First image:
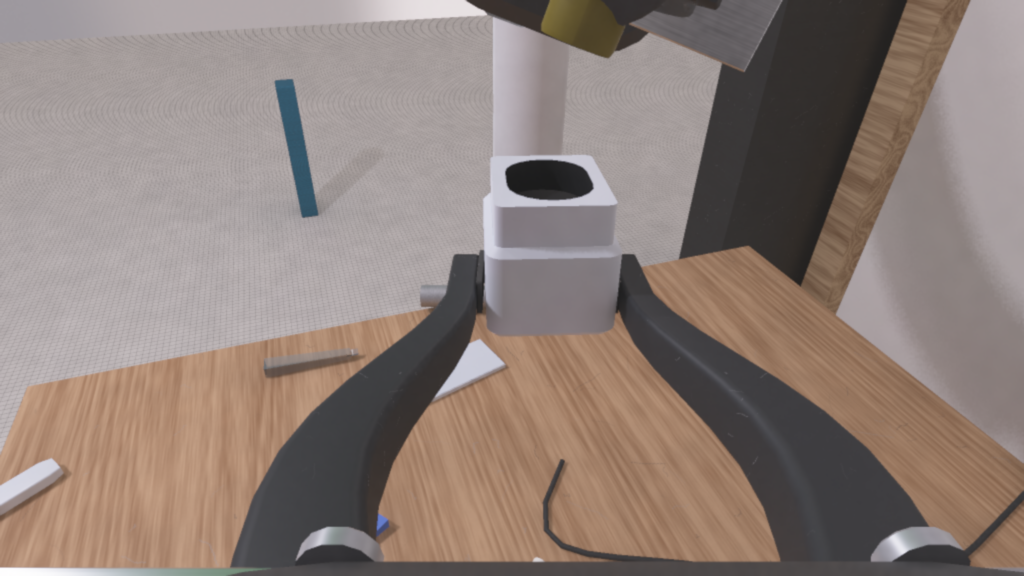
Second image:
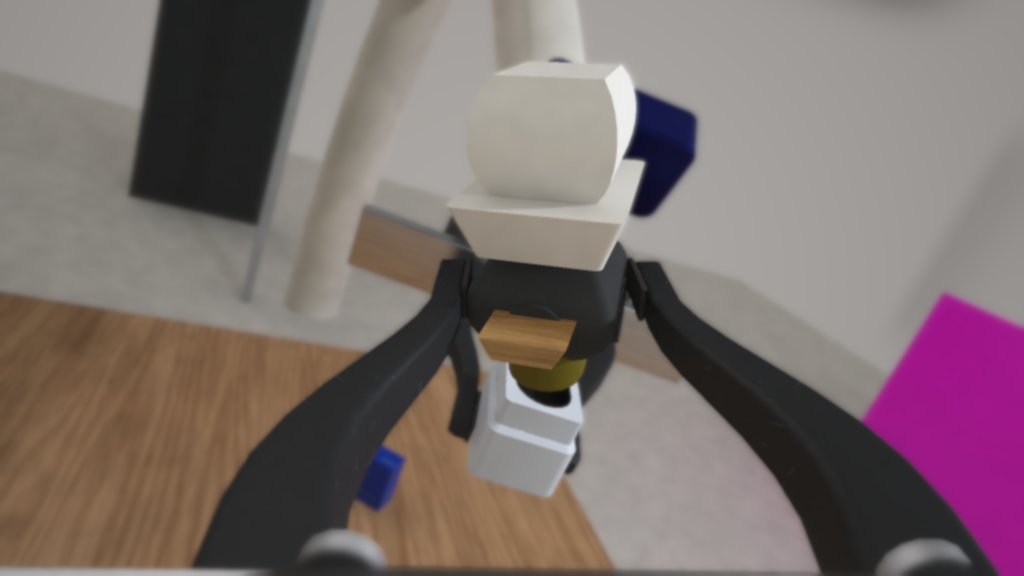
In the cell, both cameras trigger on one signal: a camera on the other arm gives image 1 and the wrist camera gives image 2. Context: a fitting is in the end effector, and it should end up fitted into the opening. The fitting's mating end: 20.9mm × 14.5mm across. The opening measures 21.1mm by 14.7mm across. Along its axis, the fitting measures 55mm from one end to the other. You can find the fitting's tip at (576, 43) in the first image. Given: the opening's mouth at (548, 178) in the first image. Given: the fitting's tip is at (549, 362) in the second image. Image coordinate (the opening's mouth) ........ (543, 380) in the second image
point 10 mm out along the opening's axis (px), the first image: (550, 120)
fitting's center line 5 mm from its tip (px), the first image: (587, 16)
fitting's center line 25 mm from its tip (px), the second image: (554, 245)
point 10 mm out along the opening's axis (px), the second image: (558, 348)
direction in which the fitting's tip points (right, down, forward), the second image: [-0.01, 0.90, 0.43]
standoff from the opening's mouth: 18.8 mm
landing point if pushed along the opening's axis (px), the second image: (515, 432)
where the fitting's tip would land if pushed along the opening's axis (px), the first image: (571, 139)

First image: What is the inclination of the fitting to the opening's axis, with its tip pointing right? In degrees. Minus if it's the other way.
-20

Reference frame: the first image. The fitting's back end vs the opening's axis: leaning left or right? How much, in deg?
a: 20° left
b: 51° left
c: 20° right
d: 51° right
c

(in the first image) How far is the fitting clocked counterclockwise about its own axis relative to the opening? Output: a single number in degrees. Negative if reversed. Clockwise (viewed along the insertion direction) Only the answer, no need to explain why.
-15

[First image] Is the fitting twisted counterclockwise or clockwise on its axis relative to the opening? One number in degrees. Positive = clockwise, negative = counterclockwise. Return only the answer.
15

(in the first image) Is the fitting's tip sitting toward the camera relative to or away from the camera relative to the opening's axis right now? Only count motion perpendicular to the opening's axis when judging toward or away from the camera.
away

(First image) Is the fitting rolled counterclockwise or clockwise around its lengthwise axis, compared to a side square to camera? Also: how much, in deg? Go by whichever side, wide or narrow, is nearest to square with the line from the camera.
4° clockwise

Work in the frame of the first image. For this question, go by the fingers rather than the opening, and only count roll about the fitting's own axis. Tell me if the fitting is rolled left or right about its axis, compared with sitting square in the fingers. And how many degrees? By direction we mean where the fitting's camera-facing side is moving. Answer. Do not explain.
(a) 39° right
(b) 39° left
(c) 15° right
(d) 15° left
d

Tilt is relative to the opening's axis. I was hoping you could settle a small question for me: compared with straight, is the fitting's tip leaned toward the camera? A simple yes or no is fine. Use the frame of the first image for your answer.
Yes
